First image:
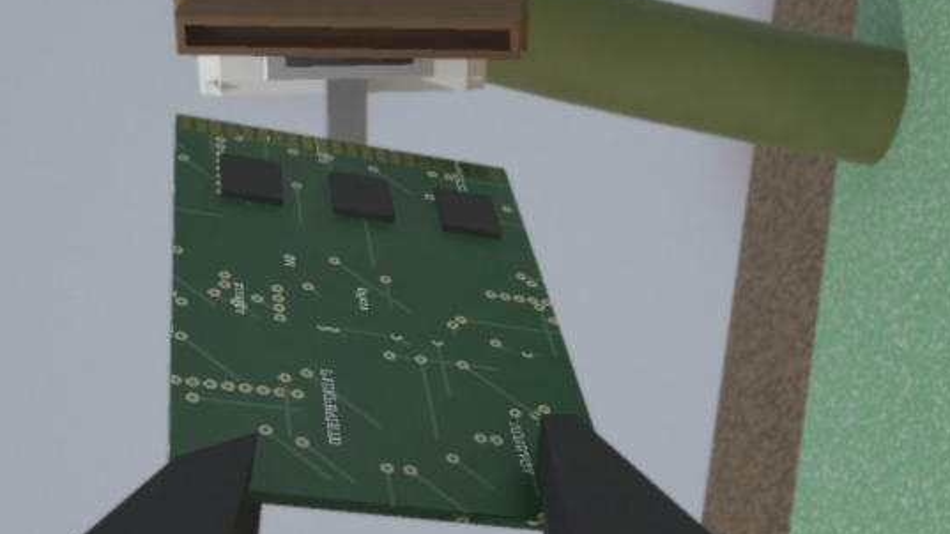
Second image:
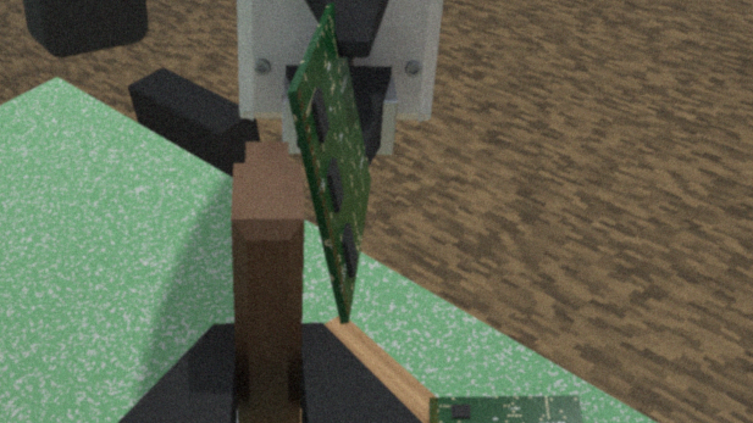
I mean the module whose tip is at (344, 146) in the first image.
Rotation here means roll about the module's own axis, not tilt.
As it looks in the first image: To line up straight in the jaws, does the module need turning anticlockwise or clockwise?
anticlockwise
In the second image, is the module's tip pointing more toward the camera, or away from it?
toward
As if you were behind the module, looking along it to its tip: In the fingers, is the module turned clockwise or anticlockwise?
clockwise
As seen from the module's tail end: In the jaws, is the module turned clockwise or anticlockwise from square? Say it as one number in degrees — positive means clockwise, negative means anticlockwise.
14
